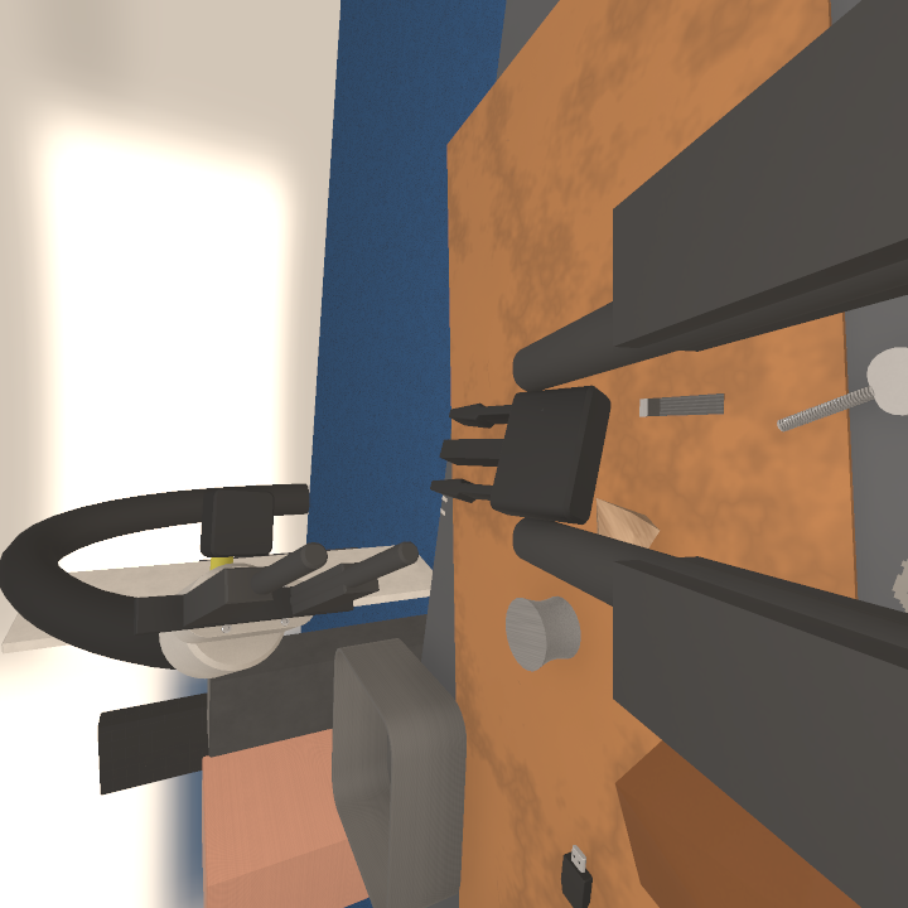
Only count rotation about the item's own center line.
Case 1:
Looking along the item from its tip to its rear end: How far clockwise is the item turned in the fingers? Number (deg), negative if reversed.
-19
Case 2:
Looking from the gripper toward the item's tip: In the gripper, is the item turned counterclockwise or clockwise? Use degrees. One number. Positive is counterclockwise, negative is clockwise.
-19
